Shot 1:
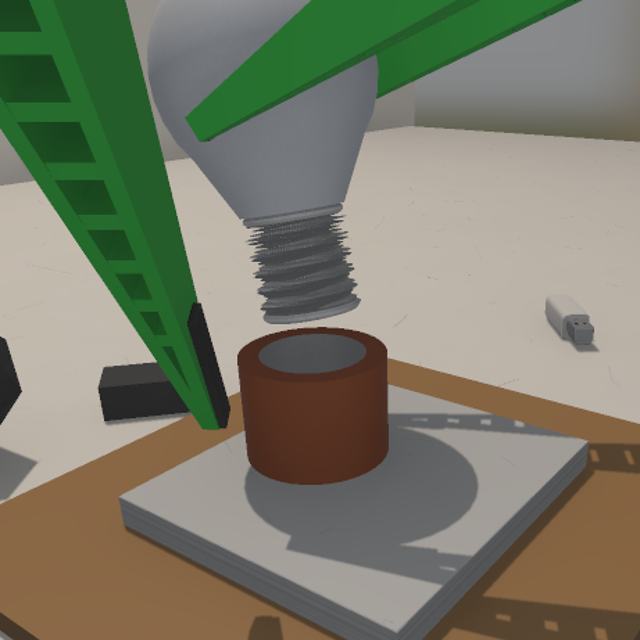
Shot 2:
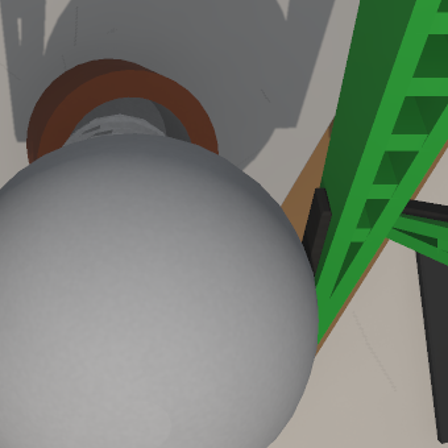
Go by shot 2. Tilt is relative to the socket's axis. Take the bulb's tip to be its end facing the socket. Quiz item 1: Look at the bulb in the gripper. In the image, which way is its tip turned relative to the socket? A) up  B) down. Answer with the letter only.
A
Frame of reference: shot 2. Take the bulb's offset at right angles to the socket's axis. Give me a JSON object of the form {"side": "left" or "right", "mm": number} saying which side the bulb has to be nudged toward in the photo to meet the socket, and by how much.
{"side": "right", "mm": 4.0}
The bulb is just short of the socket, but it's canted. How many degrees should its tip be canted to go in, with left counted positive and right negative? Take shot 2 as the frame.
+8°
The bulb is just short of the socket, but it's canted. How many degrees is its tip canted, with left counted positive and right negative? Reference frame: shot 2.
-8°
